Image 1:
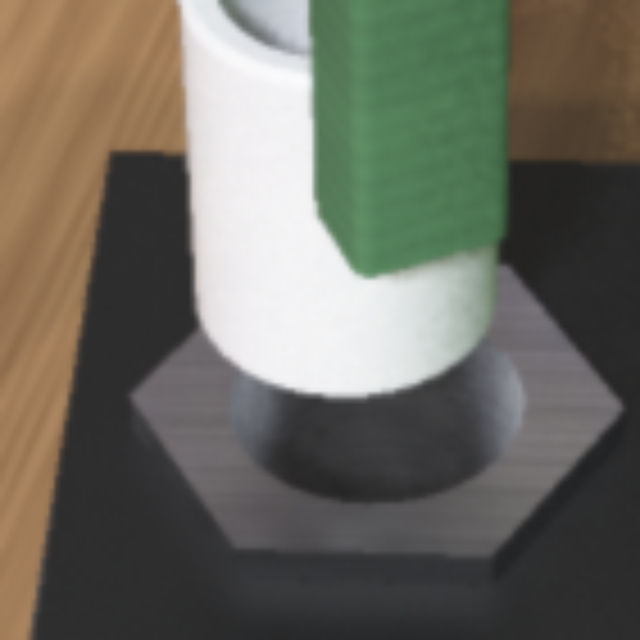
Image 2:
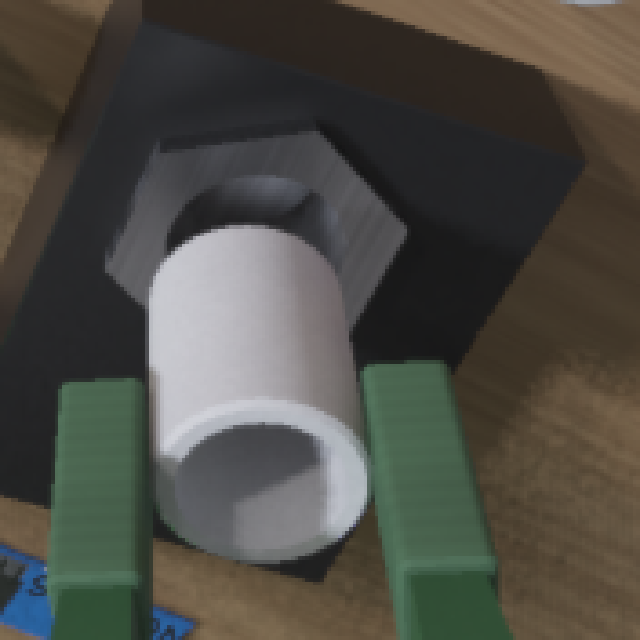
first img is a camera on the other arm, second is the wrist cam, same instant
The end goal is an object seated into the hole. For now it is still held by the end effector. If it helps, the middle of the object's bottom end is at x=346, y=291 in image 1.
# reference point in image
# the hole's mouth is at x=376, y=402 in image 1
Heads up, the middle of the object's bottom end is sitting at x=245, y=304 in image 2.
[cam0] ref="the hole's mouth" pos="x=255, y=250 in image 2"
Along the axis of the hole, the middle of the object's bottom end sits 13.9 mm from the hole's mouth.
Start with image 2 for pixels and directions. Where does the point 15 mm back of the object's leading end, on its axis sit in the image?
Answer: x=252, y=393

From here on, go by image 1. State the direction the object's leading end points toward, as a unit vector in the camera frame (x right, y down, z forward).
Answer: [0.01, 0.71, 0.71]

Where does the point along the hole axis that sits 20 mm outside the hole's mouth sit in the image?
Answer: x=371, y=198

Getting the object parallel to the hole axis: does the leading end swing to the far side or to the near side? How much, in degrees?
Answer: 2 degrees to the near side

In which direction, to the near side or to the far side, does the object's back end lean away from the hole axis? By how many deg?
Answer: 2 degrees to the near side

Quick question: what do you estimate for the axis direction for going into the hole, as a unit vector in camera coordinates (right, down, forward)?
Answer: [0.02, 0.73, 0.69]

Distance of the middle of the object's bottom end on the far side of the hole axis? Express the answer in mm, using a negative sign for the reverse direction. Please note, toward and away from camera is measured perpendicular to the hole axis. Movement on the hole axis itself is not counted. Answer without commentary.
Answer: -3.2

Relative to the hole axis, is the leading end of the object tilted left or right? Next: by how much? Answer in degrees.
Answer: 0 degrees

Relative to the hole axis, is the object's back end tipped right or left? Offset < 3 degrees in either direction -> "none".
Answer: none

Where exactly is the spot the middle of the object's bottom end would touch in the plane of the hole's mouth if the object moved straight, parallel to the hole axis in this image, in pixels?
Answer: x=350, y=431

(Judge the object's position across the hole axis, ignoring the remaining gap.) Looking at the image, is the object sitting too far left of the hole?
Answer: Yes

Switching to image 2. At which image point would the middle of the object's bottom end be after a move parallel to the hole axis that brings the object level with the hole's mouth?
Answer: x=235, y=232

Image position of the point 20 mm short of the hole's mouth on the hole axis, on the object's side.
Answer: x=271, y=358

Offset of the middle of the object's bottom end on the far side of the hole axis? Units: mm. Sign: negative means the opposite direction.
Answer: -3.2

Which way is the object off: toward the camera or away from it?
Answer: Toward the camera, 3.2 mm.
